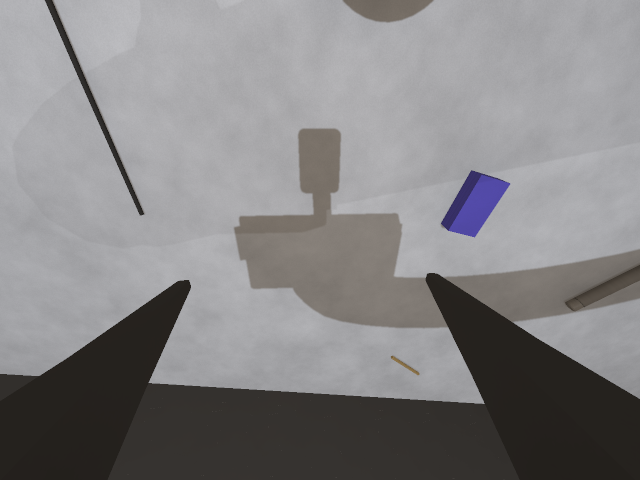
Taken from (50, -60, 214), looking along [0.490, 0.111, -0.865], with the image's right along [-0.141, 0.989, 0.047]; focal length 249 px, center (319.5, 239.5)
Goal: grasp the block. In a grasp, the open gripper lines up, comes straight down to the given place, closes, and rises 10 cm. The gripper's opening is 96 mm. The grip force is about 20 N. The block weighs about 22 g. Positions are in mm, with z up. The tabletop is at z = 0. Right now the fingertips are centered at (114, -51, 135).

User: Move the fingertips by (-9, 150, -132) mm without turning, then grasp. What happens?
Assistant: It's held firmly, and lifts cleanly.
